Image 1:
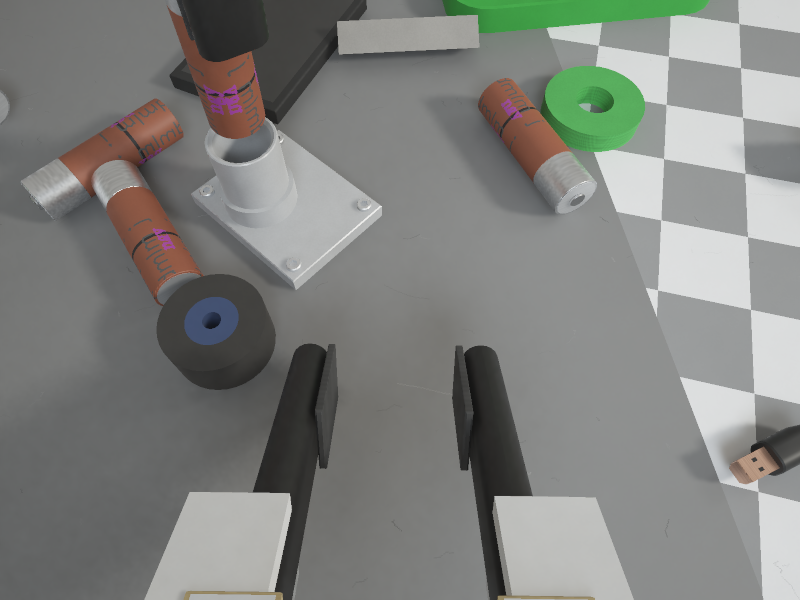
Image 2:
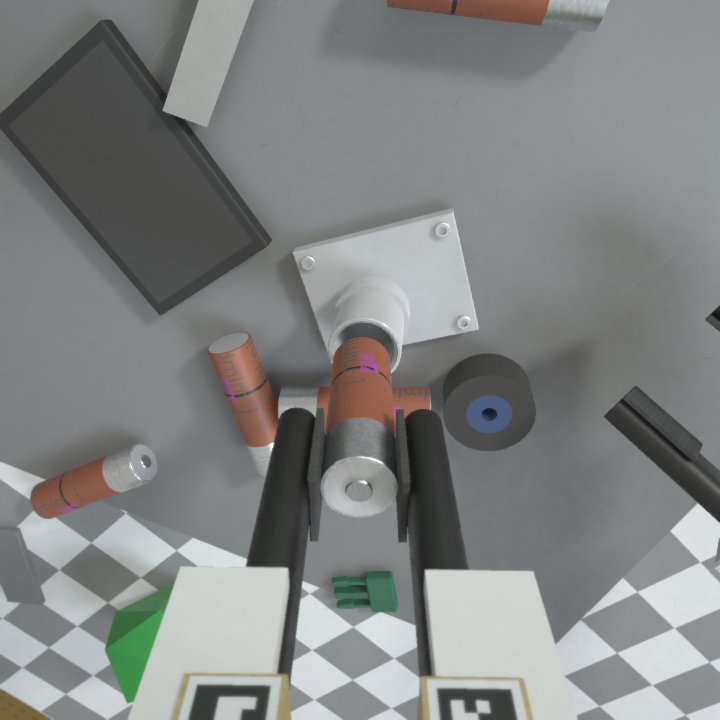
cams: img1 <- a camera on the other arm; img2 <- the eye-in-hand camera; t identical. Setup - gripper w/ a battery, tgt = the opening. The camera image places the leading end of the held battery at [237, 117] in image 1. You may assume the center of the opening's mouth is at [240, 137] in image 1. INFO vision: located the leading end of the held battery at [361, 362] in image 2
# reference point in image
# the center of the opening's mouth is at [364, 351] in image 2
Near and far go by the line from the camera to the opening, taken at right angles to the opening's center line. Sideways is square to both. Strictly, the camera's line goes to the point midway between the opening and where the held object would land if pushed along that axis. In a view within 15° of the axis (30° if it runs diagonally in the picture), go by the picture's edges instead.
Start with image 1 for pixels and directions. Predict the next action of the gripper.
Tilt the battery's tail end 5.2 deg to the far side, pivoting on its leading end. Shift the battery 1.1 mm left. Then slide it straight in.
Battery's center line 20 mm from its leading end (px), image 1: [225, 76]
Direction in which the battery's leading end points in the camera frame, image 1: [-0.05, 0.41, 0.91]
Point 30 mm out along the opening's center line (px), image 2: [355, 393]
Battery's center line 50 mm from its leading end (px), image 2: [359, 444]
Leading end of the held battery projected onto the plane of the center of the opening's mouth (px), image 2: [364, 349]
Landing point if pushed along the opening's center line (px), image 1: [243, 137]
